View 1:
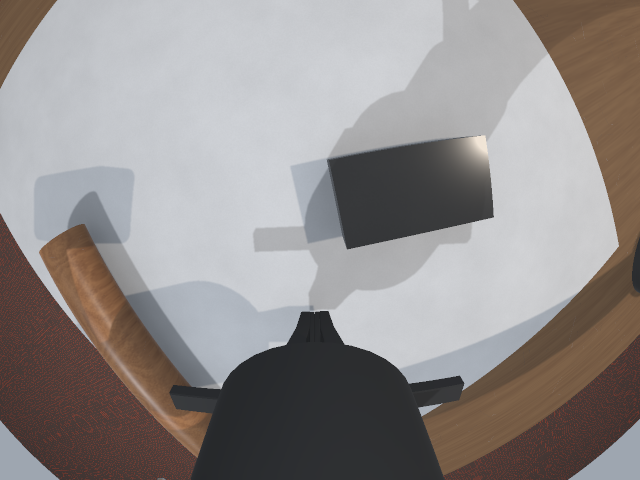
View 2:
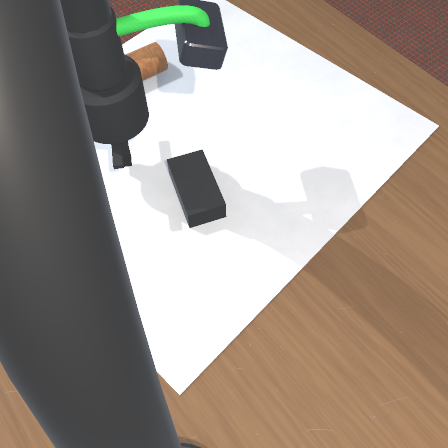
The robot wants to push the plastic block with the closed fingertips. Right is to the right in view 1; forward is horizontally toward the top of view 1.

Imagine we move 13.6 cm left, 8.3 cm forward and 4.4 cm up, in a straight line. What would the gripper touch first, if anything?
Nothing

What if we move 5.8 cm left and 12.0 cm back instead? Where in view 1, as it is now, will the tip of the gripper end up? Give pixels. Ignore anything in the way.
[243, 443]

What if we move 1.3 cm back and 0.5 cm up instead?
[315, 343]

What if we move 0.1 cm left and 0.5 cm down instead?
[313, 315]

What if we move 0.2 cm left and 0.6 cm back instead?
[312, 329]
